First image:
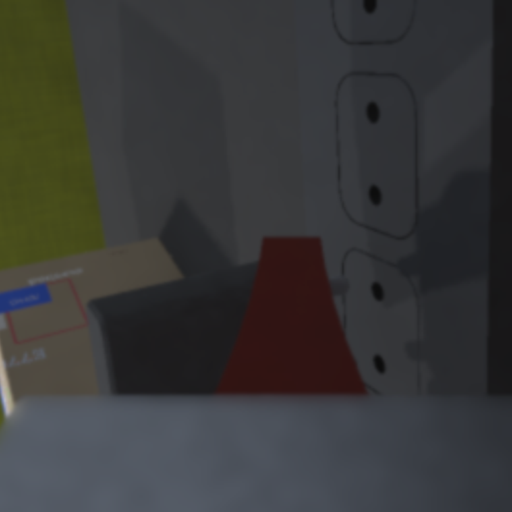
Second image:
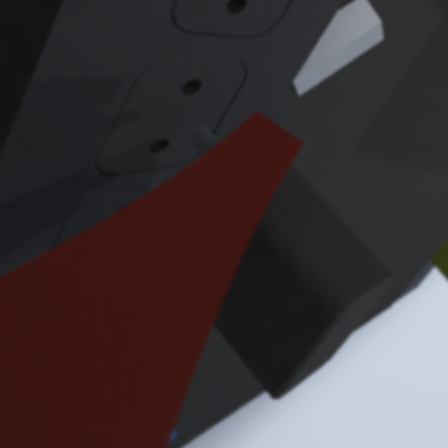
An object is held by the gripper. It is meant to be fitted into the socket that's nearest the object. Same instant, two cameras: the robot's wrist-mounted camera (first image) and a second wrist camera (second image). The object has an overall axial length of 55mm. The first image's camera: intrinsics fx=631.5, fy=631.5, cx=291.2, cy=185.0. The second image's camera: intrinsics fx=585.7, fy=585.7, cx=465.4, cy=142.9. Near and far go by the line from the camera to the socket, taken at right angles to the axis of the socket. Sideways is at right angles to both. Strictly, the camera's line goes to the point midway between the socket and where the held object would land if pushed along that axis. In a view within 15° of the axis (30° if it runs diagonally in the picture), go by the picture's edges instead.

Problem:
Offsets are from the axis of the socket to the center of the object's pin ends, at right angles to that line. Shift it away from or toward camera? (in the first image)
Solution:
Away

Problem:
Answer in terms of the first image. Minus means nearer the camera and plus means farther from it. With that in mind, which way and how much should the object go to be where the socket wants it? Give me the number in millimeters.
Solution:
+4 mm

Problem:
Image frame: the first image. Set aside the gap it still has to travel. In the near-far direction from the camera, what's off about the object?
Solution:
It's too near the camera.

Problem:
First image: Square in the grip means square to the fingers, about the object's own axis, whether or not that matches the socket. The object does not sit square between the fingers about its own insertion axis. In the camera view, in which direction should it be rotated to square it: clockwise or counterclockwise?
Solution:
Clockwise

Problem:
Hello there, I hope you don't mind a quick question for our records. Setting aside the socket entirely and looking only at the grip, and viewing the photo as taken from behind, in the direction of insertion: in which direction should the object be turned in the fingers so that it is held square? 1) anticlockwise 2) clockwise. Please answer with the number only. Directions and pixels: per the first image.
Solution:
2

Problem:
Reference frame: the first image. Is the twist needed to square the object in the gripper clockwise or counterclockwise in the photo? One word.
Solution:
clockwise

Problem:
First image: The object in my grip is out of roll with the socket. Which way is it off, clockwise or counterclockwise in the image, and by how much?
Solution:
Counterclockwise, by 6°.

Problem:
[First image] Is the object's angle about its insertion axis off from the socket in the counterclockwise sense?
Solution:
Yes.

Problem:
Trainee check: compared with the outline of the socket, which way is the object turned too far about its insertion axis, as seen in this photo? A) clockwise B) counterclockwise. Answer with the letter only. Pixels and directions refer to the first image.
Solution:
B

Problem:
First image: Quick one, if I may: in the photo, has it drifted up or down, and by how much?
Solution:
Up, 3 mm

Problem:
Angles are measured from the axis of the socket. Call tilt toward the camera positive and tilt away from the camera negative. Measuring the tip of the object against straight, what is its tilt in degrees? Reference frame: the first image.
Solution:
+3°

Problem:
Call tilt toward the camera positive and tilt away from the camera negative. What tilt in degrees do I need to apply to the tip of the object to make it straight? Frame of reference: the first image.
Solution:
-3°
